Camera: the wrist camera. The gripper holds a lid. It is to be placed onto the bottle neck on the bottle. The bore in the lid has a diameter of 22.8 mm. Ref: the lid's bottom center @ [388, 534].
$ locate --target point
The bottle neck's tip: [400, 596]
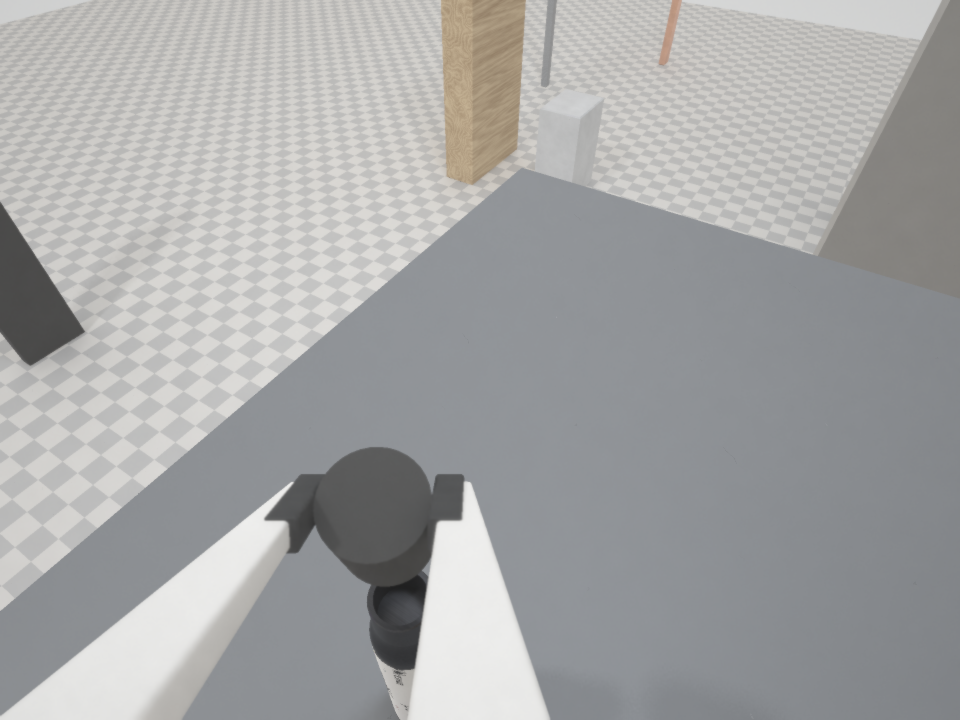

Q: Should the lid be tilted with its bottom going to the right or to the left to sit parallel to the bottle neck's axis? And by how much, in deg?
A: left, 3°
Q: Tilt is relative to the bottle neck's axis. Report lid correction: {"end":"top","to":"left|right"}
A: {"end":"top","to":"right"}
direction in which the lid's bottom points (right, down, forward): [-0.02, 0.50, 0.86]
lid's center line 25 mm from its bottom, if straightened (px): [377, 482]
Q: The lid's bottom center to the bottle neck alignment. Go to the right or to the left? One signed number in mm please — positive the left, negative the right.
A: 0.3
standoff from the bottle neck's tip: 40.3 mm
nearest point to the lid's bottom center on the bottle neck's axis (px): [387, 534]
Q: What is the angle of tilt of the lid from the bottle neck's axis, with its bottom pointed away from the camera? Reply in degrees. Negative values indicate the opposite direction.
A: 14
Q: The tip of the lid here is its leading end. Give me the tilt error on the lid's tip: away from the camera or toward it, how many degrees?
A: Away from the camera, 14°
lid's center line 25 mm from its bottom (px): [375, 508]
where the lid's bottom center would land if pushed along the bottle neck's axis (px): [401, 596]
